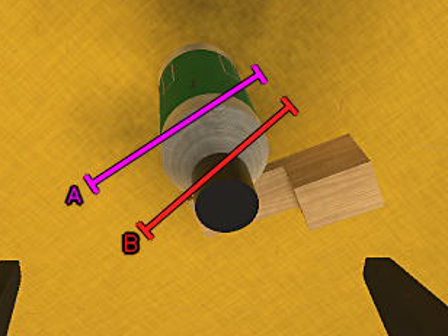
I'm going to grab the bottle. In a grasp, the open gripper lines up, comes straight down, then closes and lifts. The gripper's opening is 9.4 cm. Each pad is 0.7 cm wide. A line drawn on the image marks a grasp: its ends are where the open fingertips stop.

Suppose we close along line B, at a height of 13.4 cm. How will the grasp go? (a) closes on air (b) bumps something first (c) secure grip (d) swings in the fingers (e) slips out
c
